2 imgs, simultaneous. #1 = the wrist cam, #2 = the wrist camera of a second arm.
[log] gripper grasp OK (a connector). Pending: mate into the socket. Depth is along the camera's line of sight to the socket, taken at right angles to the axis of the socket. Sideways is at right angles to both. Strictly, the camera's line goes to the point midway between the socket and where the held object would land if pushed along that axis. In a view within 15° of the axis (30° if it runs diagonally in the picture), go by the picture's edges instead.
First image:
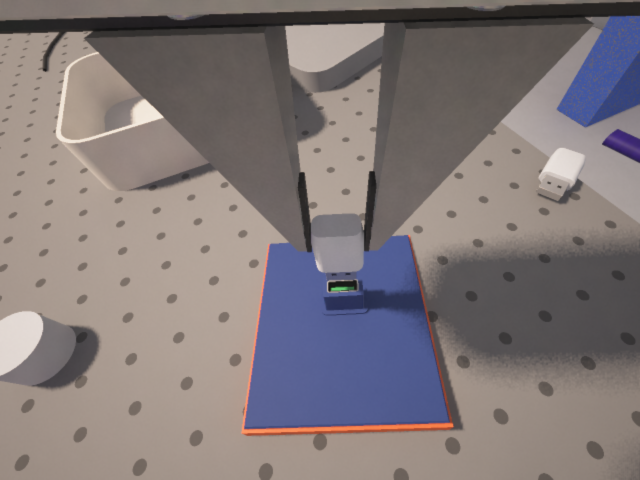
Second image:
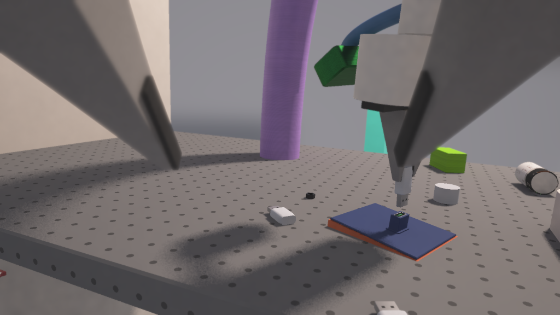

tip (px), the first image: x=341, y=275
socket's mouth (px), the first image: x=342, y=285
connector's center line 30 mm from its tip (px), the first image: x=337, y=235
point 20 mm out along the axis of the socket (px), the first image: x=339, y=259
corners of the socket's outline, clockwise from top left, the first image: x=328, y=281, x=356, y=280, x=357, y=290, x=328, y=291
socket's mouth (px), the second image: x=400, y=214
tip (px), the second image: x=401, y=205
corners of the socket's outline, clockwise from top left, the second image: x=394, y=214, x=401, y=212, x=406, y=214, x=399, y=216
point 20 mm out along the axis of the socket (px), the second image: x=404, y=193
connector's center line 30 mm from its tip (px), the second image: x=404, y=172
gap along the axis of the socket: 0.9 cm
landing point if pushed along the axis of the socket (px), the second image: x=400, y=214
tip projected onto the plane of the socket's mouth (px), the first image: x=342, y=285

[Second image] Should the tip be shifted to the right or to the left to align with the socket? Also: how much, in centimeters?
0.0 cm

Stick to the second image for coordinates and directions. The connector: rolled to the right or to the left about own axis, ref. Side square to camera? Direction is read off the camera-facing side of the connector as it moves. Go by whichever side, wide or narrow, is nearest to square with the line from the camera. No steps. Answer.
left

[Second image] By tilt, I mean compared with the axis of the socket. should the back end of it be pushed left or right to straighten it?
right

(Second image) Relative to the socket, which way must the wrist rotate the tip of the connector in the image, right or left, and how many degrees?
Left, 6.1 degrees

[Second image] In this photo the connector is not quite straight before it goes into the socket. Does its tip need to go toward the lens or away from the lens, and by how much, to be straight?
Away from the lens, 2.6°

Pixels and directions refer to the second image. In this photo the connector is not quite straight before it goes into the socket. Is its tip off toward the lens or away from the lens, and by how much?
Toward the lens, 2.6°
